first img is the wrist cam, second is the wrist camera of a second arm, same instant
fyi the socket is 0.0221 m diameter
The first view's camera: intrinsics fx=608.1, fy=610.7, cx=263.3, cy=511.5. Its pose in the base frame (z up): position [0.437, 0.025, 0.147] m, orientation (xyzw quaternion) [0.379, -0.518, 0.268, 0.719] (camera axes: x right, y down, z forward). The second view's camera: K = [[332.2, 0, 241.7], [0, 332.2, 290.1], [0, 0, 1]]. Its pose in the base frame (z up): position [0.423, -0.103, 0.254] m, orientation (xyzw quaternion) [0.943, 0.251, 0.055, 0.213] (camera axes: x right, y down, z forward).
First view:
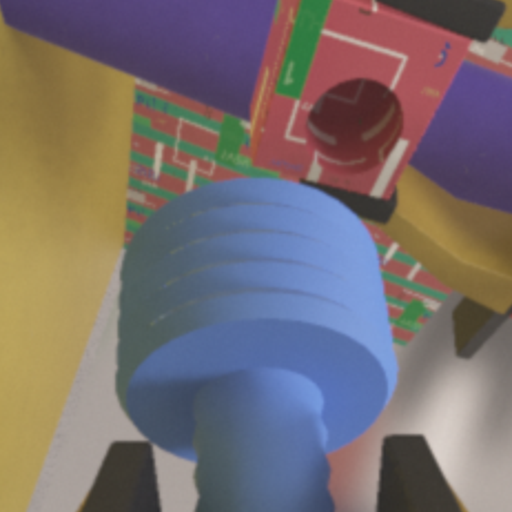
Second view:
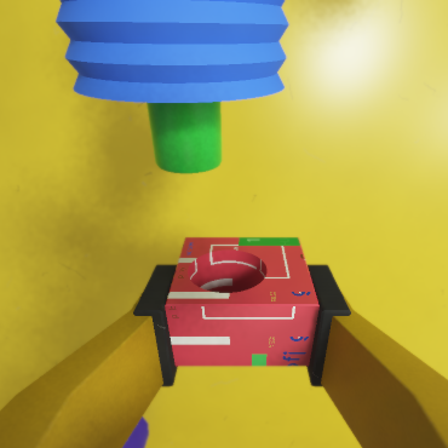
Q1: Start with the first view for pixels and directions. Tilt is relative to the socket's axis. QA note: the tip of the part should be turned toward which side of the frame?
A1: Right
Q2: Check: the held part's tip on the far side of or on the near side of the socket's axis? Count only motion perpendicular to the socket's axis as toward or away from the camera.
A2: far side
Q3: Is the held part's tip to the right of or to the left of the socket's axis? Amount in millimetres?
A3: left, 24.7 mm
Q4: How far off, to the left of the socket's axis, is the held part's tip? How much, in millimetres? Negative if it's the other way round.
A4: 24.7
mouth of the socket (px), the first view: [353, 130]
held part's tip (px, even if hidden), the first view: [246, 223]
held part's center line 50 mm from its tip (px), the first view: [258, 422]
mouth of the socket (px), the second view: [227, 269]
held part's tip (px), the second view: [189, 162]
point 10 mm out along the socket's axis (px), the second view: [226, 237]
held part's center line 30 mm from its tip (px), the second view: [178, 32]
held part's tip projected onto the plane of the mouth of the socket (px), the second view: [195, 233]
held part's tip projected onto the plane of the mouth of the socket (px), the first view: [245, 152]
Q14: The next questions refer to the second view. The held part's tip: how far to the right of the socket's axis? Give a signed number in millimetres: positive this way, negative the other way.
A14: -8.9
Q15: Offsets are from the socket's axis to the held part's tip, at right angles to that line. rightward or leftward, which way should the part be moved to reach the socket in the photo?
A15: rightward
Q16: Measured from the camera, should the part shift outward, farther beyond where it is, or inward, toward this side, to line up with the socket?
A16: Inward
